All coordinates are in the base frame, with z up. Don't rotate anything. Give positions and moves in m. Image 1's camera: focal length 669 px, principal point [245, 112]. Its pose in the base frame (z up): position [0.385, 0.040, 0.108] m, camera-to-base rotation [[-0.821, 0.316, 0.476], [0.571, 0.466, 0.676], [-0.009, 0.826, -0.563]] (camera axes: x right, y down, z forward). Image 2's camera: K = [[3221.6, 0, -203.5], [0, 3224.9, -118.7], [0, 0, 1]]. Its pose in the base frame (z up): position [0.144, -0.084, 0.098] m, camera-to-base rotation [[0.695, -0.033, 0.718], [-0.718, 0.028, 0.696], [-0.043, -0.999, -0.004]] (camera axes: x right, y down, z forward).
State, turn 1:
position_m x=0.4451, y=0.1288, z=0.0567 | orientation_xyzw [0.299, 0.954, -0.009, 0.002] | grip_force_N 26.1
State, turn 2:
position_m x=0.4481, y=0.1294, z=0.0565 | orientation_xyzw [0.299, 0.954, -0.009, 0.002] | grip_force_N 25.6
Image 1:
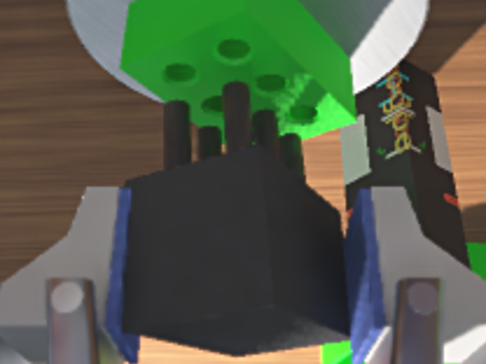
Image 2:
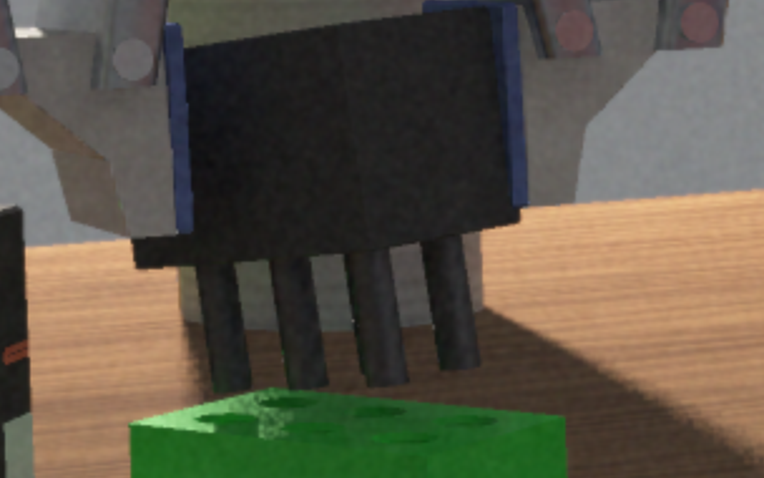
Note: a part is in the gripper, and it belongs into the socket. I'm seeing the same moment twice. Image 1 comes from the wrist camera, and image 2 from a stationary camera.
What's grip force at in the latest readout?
25.6 N
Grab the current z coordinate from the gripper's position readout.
0.0565
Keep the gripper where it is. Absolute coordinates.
x=0.4481, y=0.1294, z=0.0565
